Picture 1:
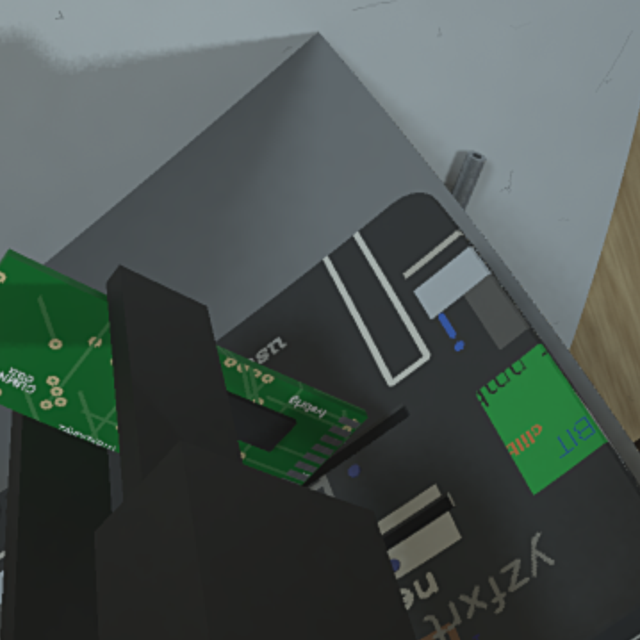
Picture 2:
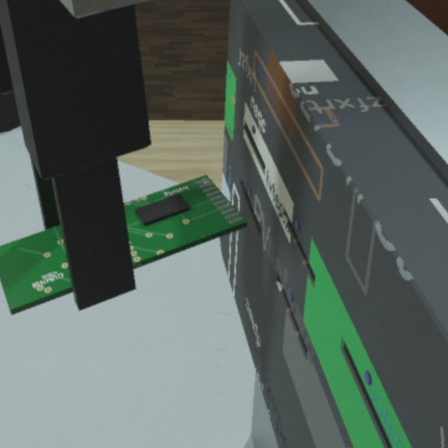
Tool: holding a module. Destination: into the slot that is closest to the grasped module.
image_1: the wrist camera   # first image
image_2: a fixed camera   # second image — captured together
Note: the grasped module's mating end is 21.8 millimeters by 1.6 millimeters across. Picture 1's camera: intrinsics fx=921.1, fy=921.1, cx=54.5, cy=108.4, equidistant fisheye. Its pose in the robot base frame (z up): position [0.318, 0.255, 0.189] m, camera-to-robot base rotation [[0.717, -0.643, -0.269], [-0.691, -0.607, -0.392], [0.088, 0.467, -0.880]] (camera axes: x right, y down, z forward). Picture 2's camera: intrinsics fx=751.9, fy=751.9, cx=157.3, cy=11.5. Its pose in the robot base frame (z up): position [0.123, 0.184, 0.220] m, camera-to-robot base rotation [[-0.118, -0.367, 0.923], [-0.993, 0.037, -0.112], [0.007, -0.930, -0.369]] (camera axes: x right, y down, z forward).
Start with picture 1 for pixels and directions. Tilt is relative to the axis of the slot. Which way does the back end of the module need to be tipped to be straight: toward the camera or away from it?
The back end needs to be tipped toward the camera.
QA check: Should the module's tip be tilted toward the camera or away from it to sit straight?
The tip should be tilted 13° away from the camera.
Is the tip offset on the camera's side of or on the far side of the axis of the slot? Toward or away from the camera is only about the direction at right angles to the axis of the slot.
Camera's side
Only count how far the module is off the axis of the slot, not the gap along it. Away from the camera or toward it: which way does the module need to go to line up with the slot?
away
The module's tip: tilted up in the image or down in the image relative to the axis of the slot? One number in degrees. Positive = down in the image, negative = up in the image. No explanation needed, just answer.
-12
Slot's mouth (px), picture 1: [346, 451]
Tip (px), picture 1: [320, 462]
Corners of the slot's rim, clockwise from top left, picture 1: [287, 484], [402, 405], [407, 415], [291, 494]
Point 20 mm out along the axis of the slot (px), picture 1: [276, 397]
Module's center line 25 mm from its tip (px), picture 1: [183, 408]
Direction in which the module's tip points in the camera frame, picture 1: [0.87, 0.46, 0.20]
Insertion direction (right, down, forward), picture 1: [0.69, 0.61, 0.39]
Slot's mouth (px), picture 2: [249, 205]
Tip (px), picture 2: [226, 199]
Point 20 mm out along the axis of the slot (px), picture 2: [172, 210]
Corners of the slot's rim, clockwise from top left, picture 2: [240, 177], [260, 229], [259, 237], [240, 184]
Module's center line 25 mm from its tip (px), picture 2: [134, 232]
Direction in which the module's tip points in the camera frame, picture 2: [0.92, -0.24, 0.32]
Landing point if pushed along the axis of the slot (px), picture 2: [252, 197]
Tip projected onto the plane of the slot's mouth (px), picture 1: [342, 478]
